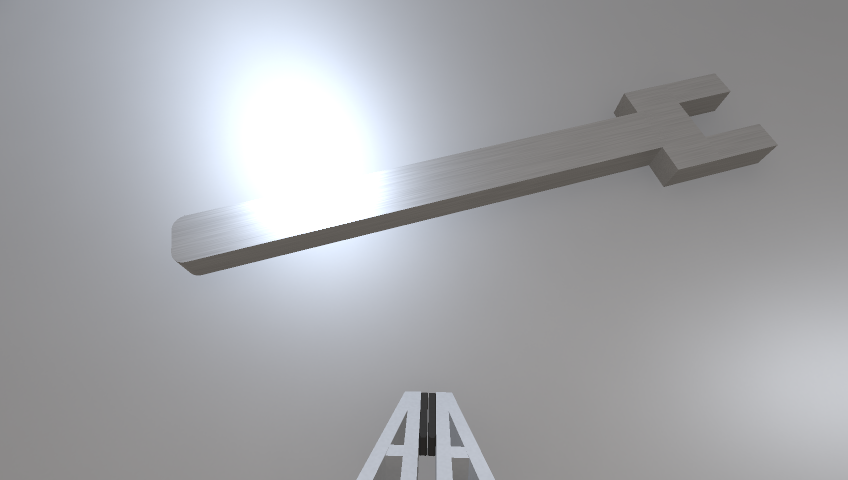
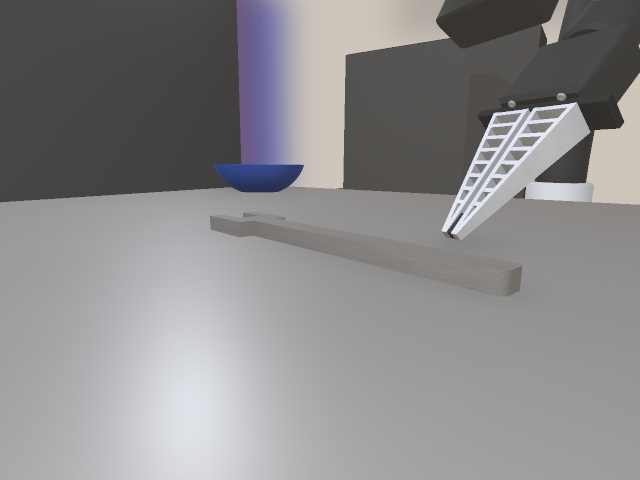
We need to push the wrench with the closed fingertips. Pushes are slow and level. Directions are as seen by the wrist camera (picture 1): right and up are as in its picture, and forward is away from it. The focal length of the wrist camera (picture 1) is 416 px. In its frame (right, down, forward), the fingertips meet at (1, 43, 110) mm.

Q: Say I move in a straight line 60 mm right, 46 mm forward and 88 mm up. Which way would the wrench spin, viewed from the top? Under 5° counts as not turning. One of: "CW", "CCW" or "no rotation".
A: CCW

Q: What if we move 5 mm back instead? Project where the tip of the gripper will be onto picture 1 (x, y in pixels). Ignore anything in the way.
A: (428, 409)

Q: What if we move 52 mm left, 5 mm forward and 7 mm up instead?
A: (240, 367)
